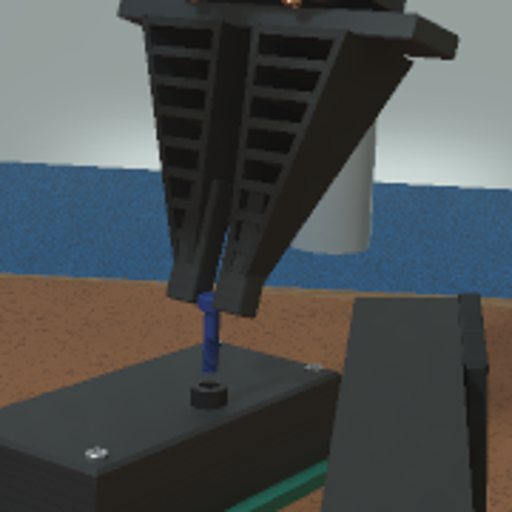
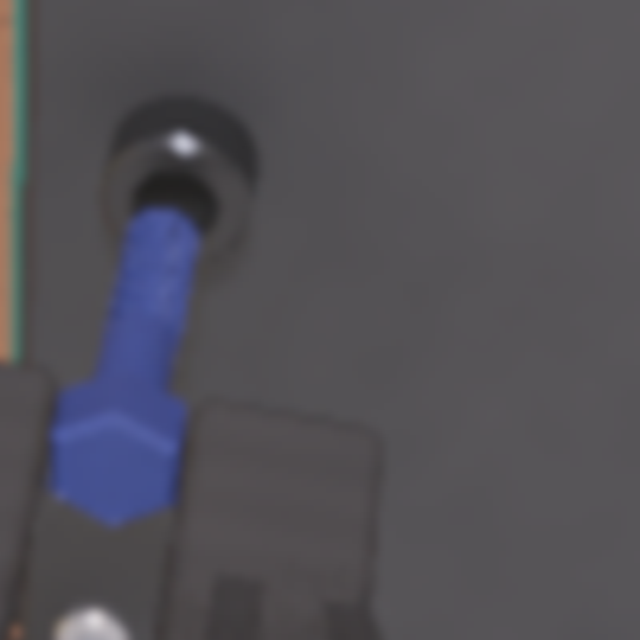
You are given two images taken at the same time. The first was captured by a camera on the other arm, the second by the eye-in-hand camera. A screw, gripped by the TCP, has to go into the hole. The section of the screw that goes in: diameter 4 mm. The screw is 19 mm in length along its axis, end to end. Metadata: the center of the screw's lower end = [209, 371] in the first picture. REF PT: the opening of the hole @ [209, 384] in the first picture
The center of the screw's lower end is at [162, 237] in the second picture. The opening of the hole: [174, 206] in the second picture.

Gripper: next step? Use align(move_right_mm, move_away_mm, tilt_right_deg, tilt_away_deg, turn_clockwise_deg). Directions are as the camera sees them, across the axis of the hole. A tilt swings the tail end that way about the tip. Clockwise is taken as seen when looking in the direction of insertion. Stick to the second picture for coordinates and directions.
align(0.3, 0.3, 0, 0, 0)

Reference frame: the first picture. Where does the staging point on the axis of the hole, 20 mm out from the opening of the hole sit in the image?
[212, 305]

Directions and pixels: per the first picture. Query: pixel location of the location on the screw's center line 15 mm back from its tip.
[212, 311]

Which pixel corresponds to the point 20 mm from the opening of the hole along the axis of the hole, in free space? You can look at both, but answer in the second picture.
[125, 445]

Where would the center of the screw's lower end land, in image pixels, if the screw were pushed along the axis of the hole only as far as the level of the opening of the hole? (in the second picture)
[170, 200]

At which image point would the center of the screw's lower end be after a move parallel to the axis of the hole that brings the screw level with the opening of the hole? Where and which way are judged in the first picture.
[209, 385]
